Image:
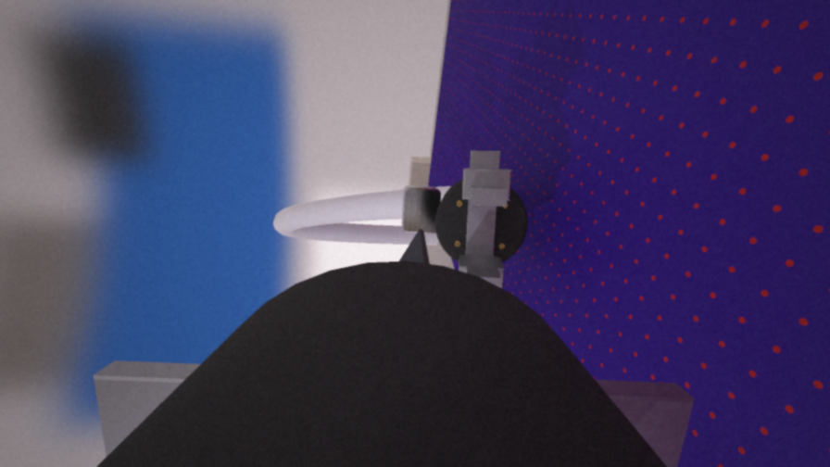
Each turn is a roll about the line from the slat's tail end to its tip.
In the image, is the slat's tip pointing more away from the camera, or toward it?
away

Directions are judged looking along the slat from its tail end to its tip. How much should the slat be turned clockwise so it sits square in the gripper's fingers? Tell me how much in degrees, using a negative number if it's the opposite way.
-29
